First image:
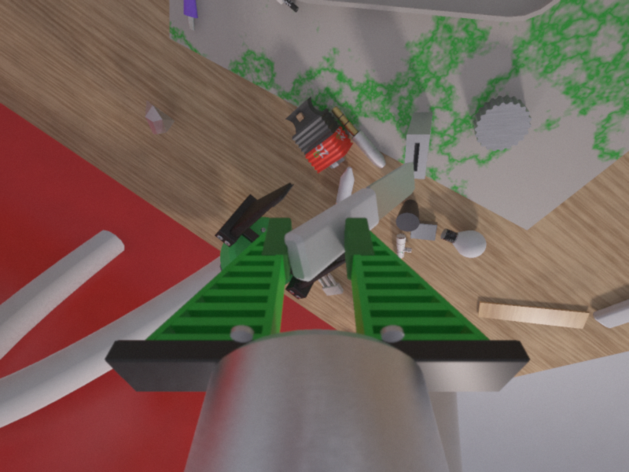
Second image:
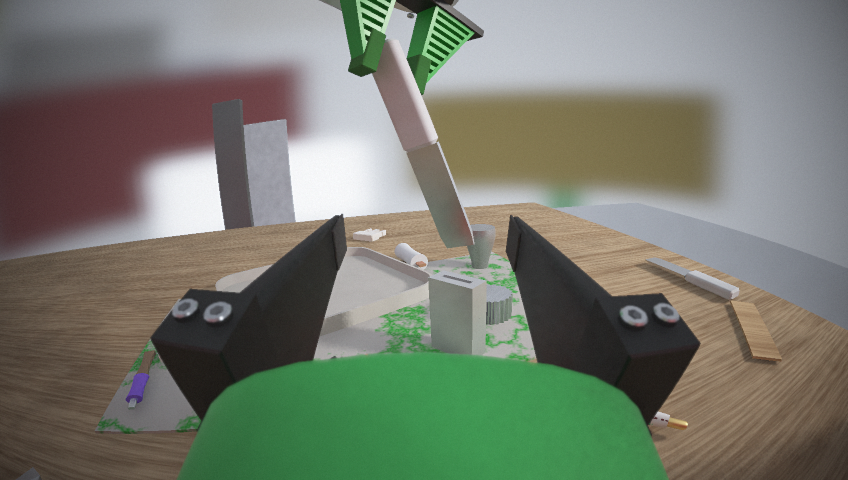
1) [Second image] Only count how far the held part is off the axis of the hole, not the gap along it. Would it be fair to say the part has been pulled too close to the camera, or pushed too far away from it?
pulled

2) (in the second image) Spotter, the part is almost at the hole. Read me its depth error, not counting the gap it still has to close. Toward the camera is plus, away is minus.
+1.8 mm

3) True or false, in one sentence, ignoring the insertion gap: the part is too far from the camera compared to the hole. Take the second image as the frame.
False, it is not too far from the camera.

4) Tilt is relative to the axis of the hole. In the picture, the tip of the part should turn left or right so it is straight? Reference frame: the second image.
left

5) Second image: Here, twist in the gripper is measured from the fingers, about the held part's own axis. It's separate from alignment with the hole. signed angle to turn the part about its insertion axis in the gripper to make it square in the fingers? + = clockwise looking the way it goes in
+13°

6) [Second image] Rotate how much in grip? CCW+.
-13°

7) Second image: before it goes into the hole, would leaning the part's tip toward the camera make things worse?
no

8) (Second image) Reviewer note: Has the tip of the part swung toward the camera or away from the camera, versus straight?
The tip has swung 7° away from the camera.

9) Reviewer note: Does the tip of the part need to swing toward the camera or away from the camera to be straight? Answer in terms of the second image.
The tip needs to swing 7° toward the camera.

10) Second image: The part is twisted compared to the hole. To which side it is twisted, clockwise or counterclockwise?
Counterclockwise

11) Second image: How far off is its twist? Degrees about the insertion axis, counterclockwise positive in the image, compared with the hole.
+11

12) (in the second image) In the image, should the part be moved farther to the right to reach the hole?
No
